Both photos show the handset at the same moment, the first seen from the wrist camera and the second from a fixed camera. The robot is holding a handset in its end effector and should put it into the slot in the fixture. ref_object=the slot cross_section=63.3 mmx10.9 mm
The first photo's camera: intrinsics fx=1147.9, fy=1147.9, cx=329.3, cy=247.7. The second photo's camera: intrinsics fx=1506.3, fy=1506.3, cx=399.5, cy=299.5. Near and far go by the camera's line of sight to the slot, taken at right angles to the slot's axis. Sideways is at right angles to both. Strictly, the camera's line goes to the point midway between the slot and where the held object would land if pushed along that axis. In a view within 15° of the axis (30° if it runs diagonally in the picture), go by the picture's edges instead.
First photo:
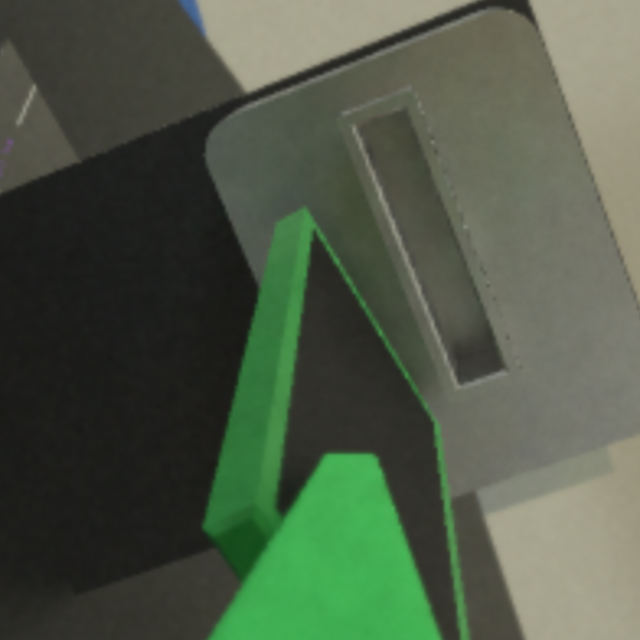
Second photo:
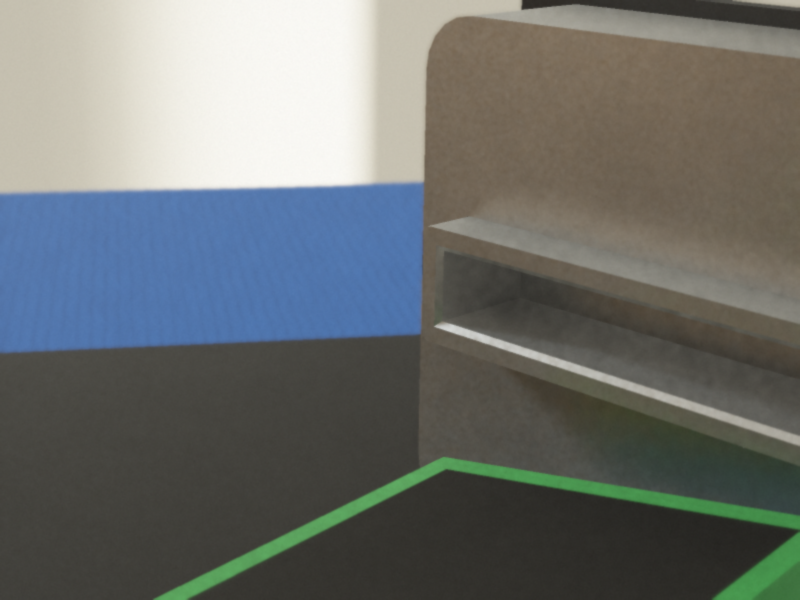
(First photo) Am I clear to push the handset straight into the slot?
Not yet. Tilt the handset's back end 2.4° to the left and 5.7° toward the top of the picture, pivoting on its tip. Roll it 8.0° clockwise, as seen from its back end. Move the handset 15.4 mm to the right and 15.7 mm toward the top of the picture. Then push it straight in.

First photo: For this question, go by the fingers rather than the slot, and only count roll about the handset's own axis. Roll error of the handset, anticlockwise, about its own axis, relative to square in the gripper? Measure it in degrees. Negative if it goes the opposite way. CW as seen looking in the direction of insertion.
29.8
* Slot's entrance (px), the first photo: (431, 251)
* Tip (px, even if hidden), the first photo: (360, 325)
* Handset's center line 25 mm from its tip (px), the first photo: (360, 373)
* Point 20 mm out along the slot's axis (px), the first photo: (433, 273)
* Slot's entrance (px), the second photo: (611, 339)
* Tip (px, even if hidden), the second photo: (630, 510)
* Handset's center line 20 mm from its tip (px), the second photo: (544, 564)
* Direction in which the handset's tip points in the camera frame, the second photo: [0.63, -0.22, 0.74]
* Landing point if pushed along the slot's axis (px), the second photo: (655, 498)
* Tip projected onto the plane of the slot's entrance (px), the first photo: (361, 318)
